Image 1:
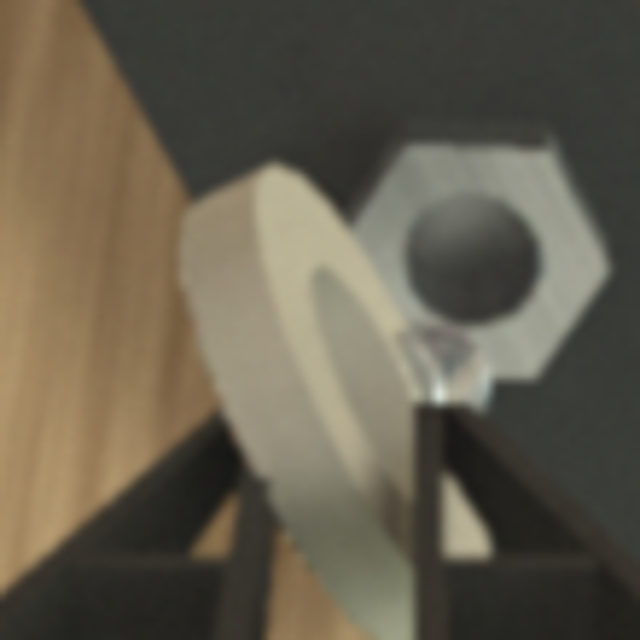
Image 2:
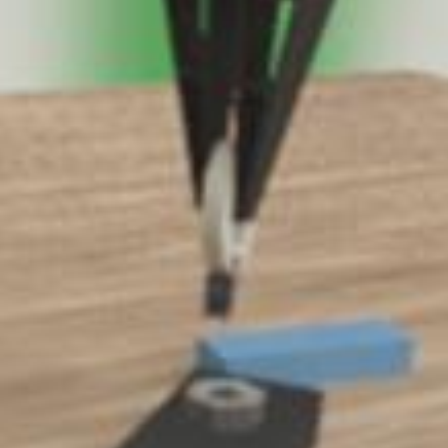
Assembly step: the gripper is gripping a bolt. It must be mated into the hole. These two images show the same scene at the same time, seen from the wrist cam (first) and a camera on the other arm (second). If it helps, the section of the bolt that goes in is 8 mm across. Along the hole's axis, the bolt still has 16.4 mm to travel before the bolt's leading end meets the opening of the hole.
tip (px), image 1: (430, 382)
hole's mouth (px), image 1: (471, 263)
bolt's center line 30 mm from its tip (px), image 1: (310, 413)
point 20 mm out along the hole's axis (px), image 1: (476, 365)
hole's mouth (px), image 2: (225, 392)
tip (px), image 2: (216, 320)
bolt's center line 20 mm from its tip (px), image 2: (227, 226)
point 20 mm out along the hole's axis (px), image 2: (234, 305)
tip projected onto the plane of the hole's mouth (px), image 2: (209, 390)
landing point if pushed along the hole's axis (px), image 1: (429, 298)
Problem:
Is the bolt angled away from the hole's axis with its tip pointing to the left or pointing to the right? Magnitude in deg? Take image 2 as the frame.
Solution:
left, 2 deg
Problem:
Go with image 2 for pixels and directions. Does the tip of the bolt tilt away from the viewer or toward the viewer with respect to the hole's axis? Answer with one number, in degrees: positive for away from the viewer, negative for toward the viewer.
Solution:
-21
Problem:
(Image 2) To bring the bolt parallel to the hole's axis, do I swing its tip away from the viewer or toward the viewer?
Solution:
away
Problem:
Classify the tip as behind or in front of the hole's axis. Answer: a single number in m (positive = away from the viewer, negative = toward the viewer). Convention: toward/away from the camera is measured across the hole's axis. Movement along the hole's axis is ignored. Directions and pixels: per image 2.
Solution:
0.0001
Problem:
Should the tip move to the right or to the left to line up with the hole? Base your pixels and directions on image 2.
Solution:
right
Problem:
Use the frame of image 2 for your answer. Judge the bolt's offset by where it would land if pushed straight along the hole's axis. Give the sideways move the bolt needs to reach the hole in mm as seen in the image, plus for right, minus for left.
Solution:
+3.7 mm
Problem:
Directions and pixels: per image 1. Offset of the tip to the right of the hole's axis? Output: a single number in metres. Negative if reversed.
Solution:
-0.0029
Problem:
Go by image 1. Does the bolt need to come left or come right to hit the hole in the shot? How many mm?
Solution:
Right, 2.9 mm
